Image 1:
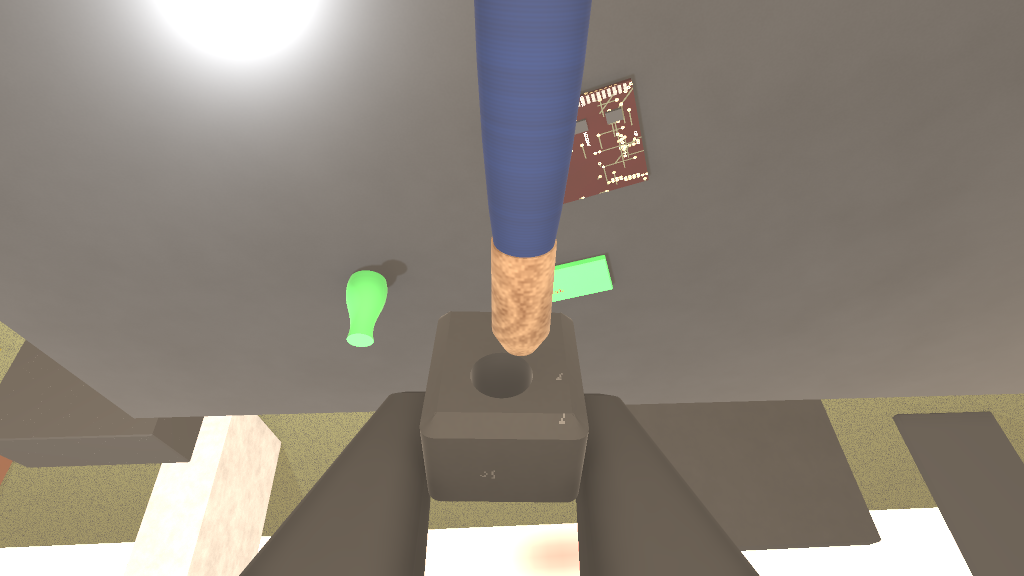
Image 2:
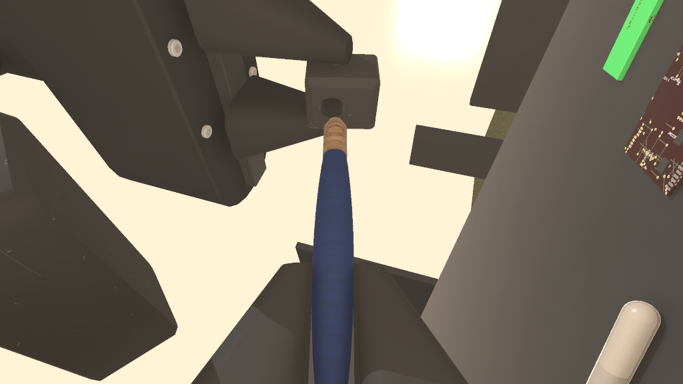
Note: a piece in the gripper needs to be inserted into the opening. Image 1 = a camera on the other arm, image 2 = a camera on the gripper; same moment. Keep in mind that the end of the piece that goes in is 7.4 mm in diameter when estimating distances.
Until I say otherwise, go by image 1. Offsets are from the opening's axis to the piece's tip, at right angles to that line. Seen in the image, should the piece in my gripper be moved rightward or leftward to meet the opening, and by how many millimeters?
Leftward, 2.4 mm
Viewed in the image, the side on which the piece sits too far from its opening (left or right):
Right
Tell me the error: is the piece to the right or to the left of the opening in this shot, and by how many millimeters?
To the right, 2.4 millimeters
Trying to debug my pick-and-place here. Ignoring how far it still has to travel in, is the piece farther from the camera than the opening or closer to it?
Farther
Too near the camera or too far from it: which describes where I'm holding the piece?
Too far from it.
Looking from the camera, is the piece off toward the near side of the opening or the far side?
Far side
